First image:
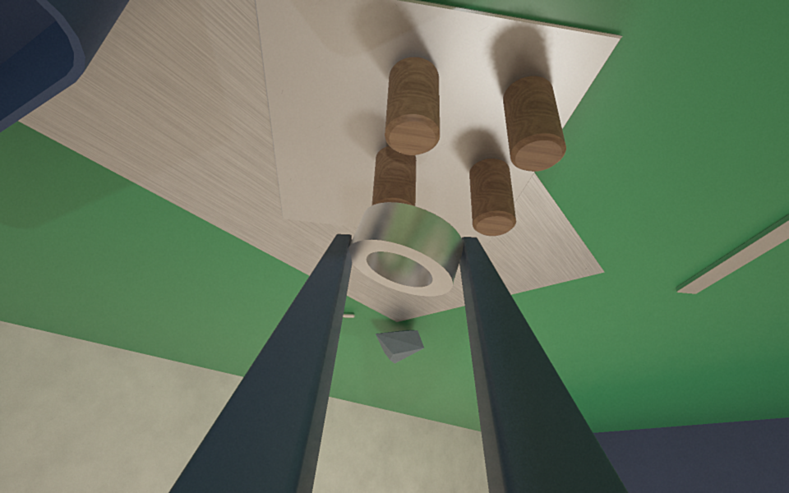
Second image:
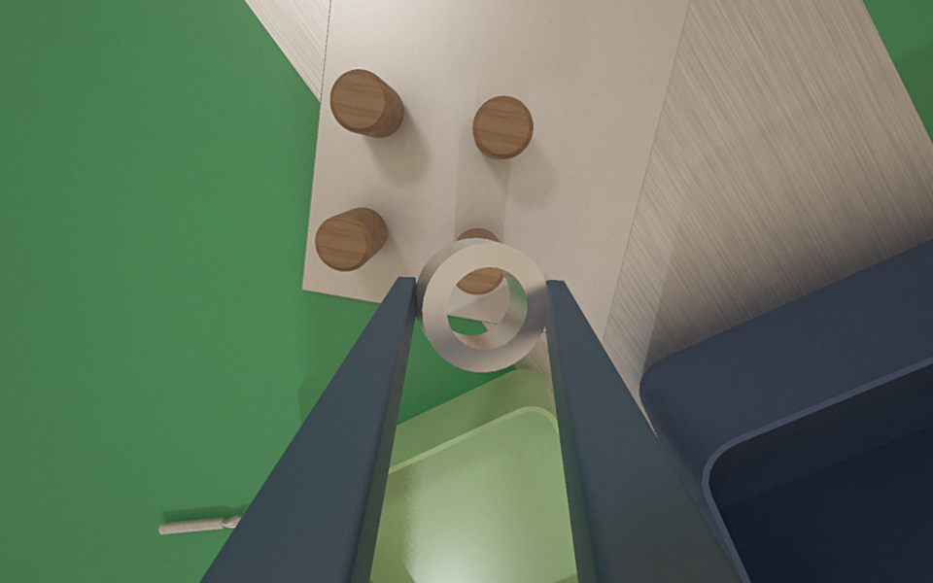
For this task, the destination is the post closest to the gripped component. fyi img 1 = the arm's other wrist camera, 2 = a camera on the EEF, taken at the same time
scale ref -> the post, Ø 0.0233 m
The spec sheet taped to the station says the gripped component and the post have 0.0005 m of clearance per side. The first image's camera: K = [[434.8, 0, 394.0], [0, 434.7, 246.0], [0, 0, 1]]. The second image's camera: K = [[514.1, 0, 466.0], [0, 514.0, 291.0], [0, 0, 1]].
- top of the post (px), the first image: (412, 139)
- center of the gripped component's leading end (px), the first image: (412, 234)
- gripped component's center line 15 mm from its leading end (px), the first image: (399, 270)
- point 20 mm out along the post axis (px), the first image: (411, 176)
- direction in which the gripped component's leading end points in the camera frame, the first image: [0.32, -0.84, 0.44]
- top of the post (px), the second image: (477, 268)
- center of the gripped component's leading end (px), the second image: (473, 298)
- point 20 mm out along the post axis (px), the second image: (476, 279)
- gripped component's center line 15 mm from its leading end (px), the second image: (487, 308)
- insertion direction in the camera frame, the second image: [0.02, -0.24, 0.97]
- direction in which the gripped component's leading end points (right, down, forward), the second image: [-0.26, -0.19, 0.95]
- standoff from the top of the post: 47 mm
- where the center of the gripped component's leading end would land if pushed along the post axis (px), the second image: (474, 268)
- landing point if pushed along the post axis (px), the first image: (414, 139)
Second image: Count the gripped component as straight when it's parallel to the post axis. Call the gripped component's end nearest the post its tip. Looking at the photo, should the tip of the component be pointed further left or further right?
It should be pointed further right.
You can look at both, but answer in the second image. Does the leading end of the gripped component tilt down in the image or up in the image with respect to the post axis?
down
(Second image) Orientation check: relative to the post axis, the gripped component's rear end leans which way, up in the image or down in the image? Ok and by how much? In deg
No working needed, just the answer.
up, 3°
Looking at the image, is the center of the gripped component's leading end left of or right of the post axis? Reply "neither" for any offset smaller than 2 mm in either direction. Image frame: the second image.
neither
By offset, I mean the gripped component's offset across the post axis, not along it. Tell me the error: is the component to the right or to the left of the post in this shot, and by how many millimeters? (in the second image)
To the left, 1 millimeter
